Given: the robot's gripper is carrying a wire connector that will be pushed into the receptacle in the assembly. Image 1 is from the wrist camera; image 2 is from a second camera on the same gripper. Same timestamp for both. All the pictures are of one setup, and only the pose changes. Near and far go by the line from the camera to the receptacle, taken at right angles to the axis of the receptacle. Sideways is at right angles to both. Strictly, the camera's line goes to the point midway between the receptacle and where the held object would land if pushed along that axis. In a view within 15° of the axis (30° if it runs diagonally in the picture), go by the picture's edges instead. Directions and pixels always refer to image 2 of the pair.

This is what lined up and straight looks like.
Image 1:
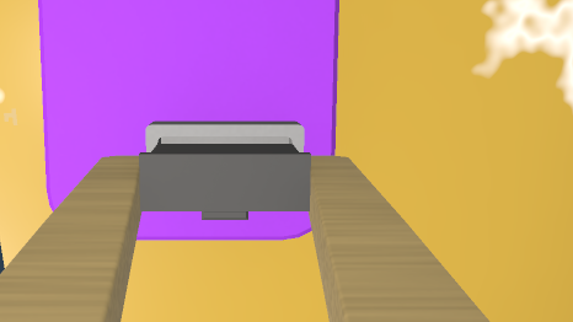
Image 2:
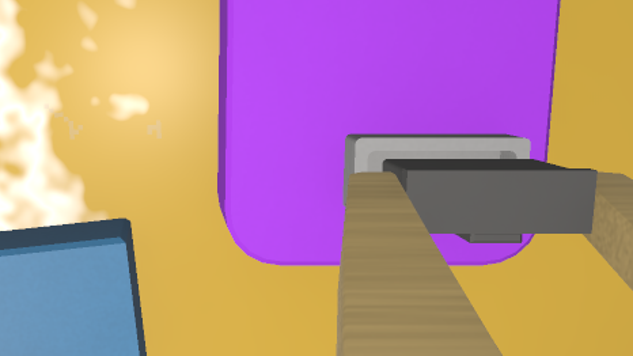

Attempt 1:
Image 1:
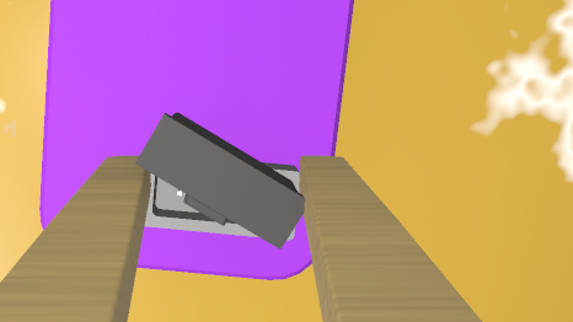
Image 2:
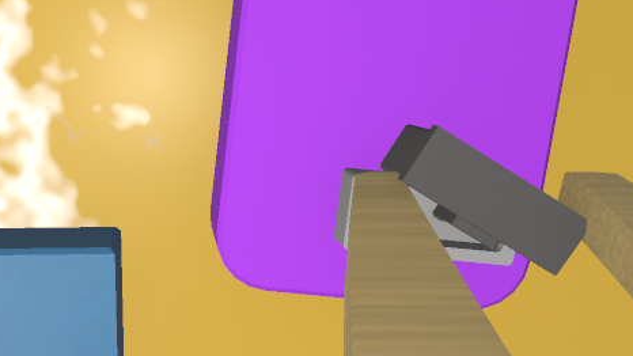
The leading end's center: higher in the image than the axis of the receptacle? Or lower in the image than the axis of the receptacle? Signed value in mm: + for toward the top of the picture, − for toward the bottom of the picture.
5.5
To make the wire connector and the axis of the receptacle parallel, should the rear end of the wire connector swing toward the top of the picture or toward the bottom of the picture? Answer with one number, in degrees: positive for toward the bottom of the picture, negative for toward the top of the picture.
0
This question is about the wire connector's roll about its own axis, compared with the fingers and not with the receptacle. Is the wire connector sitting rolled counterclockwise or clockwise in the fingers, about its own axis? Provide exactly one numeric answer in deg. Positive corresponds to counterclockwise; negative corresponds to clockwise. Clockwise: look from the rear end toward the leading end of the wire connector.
-31

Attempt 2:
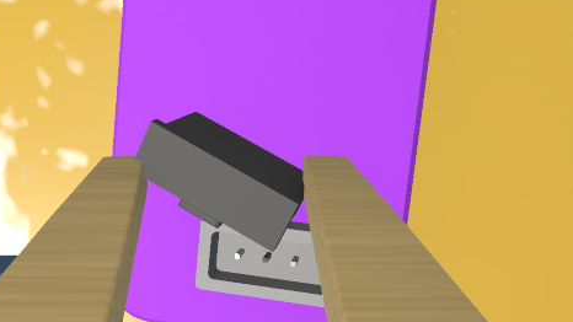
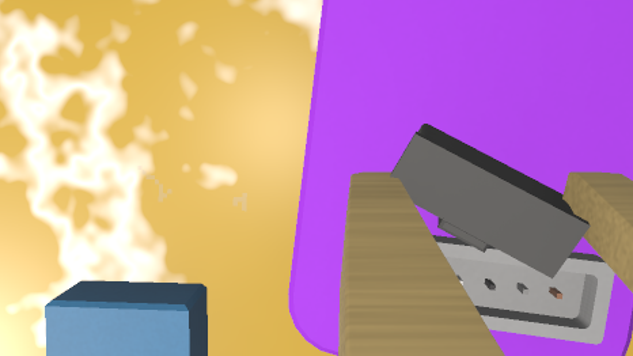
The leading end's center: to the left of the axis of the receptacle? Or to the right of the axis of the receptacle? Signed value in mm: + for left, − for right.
4.8
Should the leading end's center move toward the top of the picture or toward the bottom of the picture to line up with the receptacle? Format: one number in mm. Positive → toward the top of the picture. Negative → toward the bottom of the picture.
-14.7
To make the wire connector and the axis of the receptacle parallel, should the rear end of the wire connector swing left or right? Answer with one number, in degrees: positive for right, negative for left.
6
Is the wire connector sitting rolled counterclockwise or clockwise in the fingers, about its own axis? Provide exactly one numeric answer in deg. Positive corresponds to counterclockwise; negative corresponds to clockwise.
-26

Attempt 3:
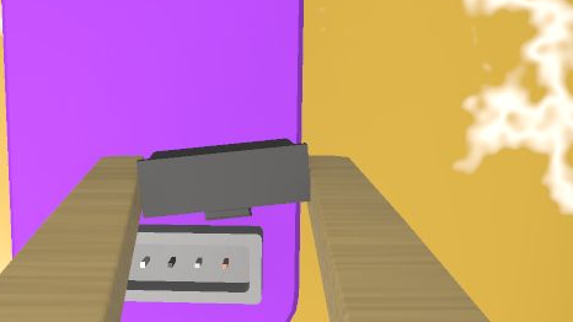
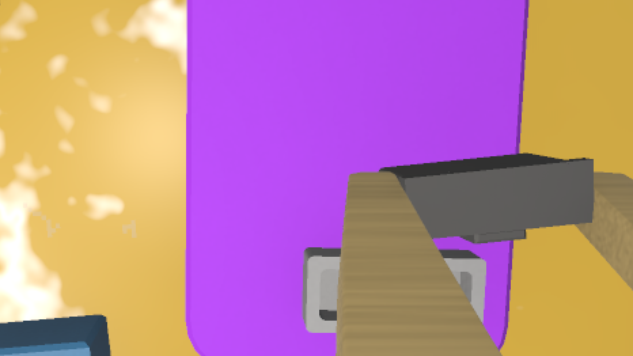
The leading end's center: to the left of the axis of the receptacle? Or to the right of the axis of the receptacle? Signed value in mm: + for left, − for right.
-6.4
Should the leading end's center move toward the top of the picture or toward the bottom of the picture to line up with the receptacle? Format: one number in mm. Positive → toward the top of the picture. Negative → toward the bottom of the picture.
-15.6
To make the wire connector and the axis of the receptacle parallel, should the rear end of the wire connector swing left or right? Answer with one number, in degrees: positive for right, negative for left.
-6
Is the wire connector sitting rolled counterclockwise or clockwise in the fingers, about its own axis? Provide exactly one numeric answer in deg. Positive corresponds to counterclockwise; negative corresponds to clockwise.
6

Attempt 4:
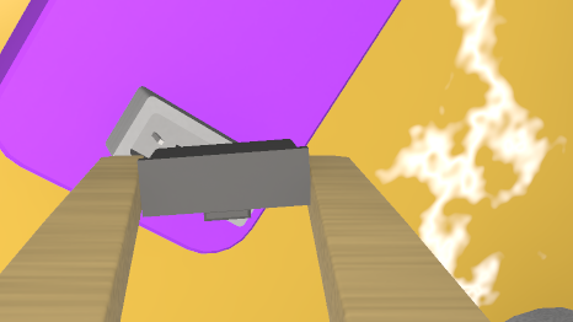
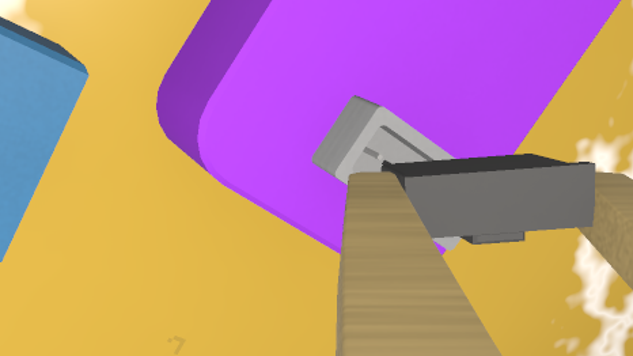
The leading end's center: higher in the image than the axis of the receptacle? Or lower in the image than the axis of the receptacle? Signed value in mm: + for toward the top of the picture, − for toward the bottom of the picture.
2.1
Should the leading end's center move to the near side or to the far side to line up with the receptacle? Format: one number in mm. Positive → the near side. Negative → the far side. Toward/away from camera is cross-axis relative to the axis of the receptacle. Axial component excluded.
1.8
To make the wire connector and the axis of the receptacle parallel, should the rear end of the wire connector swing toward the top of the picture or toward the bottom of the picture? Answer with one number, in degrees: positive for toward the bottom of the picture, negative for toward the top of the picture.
1
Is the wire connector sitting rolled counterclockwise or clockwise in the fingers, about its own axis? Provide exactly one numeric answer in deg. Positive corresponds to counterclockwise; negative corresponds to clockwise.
4
